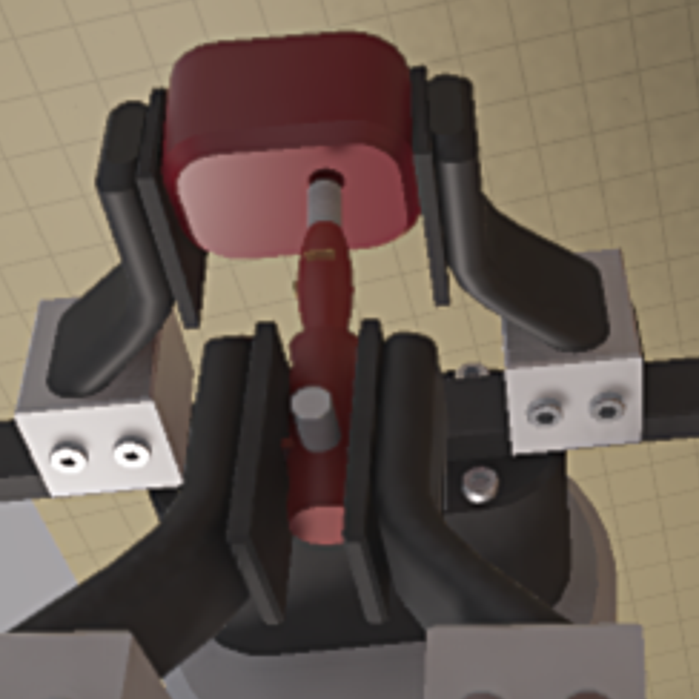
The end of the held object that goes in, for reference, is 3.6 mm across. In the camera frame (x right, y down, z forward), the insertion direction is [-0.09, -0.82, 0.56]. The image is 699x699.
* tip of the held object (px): [324, 191]
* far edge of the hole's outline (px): [326, 194]
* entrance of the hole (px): [326, 181]
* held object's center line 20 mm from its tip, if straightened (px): [325, 340]
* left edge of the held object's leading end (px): [307, 191]
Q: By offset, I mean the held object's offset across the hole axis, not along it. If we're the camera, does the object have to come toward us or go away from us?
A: away from us
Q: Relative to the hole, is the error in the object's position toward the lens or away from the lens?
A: Toward the lens
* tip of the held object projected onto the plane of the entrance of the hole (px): [324, 167]
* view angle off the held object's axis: 47 deg
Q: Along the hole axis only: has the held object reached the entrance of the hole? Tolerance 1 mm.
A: no
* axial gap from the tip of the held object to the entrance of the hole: 3.6 mm
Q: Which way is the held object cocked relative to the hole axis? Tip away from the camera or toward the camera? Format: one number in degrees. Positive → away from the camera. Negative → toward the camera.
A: 0
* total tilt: 0 deg
